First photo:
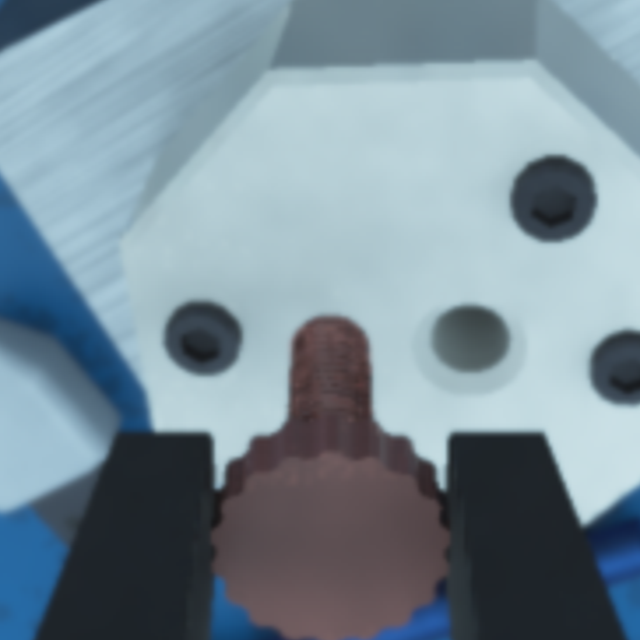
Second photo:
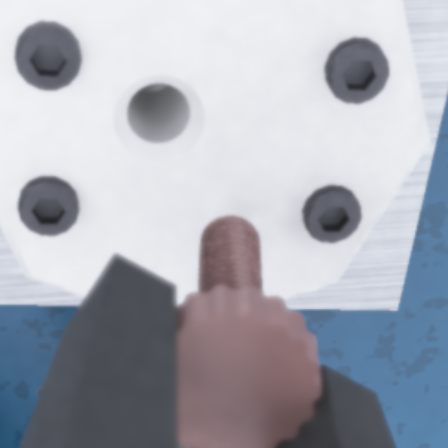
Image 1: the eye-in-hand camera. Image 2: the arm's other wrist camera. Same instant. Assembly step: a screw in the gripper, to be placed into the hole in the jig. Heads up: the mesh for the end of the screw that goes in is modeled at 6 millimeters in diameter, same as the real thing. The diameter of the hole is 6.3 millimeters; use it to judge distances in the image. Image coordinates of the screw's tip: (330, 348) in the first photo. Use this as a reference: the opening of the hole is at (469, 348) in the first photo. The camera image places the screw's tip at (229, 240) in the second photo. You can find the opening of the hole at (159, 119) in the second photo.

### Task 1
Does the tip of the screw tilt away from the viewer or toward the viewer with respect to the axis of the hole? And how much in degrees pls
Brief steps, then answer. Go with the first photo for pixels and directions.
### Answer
Tip at (330, 348)
20 mm back along its center line: (330, 512)
If it were straight, that would be at (294, 522)
The difference has a component of 13.3 px toward the viewer
At about 12.62 px/mm, that's 13.3 / 12.62 = 1.1 mm
Its tail end leans asin(1.1 / 20) = 3° that way, so its tip points away from the viewer
=> away, 3°
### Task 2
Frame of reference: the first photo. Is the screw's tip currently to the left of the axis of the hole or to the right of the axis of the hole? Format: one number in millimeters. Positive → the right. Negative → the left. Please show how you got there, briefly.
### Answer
Tip at (330, 348), hole at (469, 348)
Gap along the axis ≈ 8.3 mm
Pushed straight in, it lands at (342, 290)
Its miss has a component of 133.8 px to the left
Scale that way ≈ 13.09 px/mm
Offset = 133.8 / 13.09 = 10.2 mm
=> -10.2
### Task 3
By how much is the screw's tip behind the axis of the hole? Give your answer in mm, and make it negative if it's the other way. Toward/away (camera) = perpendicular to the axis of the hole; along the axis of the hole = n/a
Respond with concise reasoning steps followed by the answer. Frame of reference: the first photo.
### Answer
The first photo: tip at (330, 348), hole at (469, 348)
The second photo: tip at (229, 240), hole at (159, 119)
Let g be the gap along the axis, d the offset away from the first photo's camera, and s the offset to the right in the first photo
s ≈ -10.2 mm
In the first photo it looks 0.7 mm out along the axis: 0.53 g + 0.84 d + 0.07 s = 0.7
In the second photo it looks 12.3 mm out along the axis: 0.42 g - 0.64 d - 0.64 s = 12.3
Solving: g = 8.3 mm, d = -3.6 mm
=> -3.6
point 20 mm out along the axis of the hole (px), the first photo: (456, 507)
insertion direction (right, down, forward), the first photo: [0.11, -0.64, 0.76]
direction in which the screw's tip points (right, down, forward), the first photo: [0.00, -0.61, 0.79]
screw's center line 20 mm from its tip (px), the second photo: (231, 359)
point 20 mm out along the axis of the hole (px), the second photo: (177, 221)
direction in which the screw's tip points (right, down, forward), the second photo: [0.00, -0.61, 0.79]
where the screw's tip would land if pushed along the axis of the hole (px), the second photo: (220, 199)
